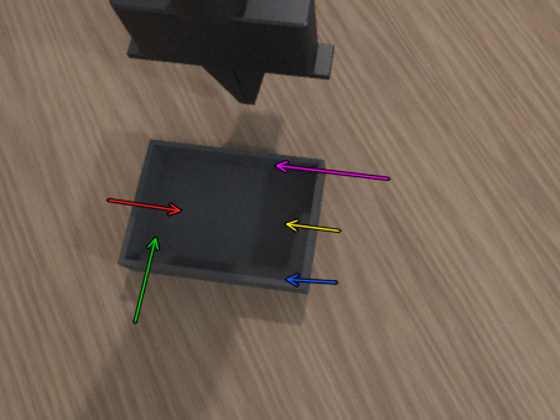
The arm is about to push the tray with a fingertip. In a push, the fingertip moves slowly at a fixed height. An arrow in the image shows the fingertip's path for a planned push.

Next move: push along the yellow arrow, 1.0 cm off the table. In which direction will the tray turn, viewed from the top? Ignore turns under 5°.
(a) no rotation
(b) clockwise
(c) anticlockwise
a
